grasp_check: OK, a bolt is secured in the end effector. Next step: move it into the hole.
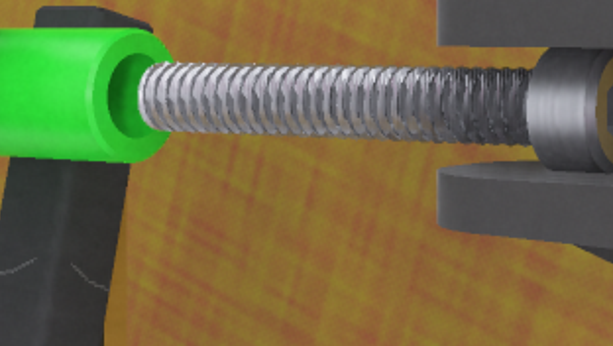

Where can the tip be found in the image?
(159, 96)

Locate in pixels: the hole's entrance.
(137, 95)

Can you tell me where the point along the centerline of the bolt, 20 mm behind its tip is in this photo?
(348, 101)

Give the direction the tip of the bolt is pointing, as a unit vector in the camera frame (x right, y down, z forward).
[-0.85, 0.00, 0.53]

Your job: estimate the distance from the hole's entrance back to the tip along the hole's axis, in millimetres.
2.5 mm

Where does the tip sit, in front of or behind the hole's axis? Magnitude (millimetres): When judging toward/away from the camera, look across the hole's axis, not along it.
0.0 mm

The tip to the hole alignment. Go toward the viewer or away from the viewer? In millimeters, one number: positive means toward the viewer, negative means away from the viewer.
0.0

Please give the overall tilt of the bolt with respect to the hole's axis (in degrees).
0.0°
